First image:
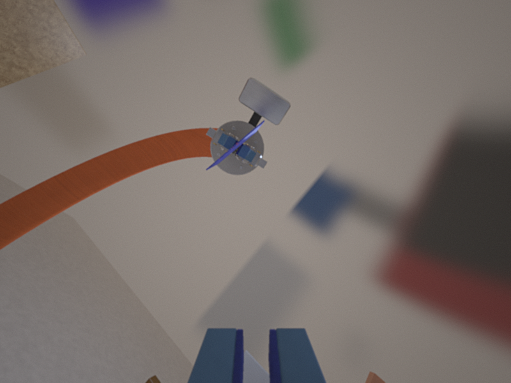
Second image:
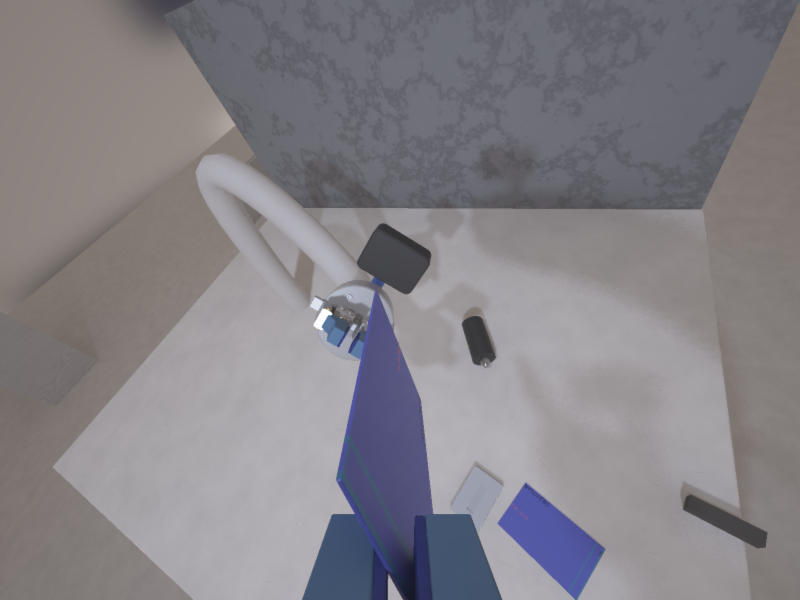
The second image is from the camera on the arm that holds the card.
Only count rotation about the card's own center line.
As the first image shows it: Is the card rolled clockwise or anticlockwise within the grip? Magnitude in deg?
Clockwise, 20°
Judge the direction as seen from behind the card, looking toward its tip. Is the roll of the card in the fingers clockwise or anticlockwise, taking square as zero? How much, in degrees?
Anticlockwise, 20°
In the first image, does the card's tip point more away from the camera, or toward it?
Toward
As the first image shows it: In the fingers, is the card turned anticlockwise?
No
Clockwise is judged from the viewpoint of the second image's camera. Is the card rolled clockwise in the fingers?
No
